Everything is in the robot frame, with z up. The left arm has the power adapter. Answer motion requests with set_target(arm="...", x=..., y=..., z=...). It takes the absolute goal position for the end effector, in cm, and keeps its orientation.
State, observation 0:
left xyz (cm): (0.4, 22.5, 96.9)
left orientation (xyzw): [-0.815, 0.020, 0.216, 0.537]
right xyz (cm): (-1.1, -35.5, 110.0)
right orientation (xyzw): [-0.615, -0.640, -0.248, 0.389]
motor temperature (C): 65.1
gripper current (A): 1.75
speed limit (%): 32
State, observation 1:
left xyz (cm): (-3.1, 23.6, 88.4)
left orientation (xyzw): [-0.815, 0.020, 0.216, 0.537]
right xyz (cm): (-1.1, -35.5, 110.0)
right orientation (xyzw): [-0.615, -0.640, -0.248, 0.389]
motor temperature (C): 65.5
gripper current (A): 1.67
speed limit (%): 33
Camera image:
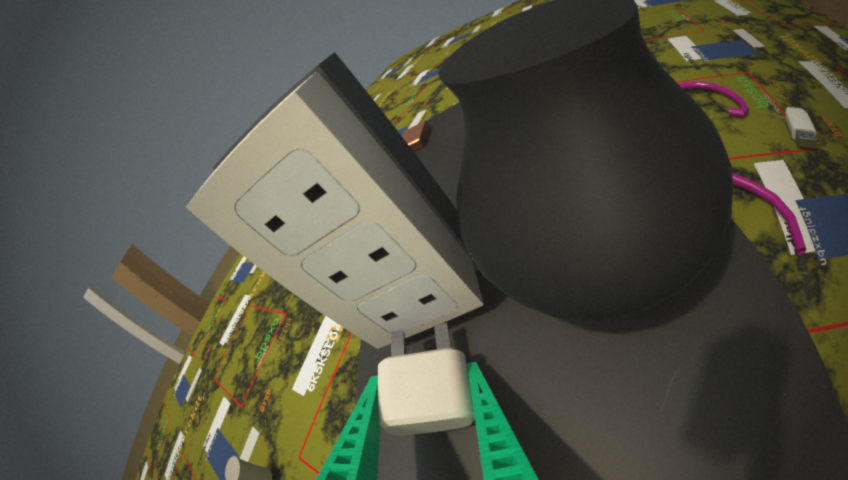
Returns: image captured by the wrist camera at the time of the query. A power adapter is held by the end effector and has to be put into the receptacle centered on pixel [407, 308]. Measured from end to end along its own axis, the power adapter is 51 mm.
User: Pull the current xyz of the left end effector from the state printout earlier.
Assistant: (-3.1, 23.6, 88.4)
